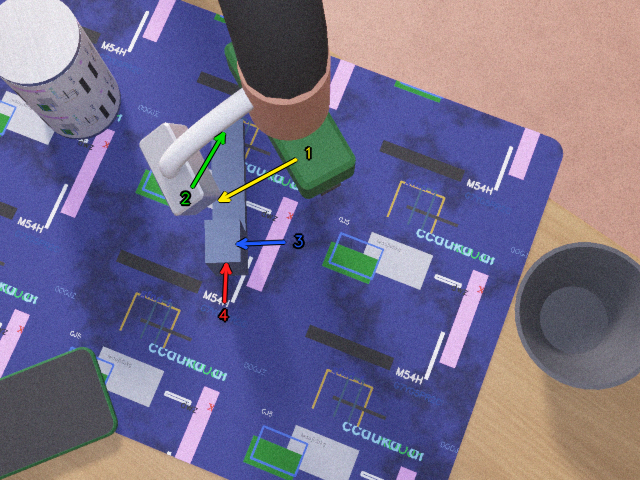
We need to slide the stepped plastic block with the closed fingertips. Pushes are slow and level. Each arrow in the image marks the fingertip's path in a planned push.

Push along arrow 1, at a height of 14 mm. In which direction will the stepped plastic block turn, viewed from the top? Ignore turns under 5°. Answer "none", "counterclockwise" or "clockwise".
counterclockwise
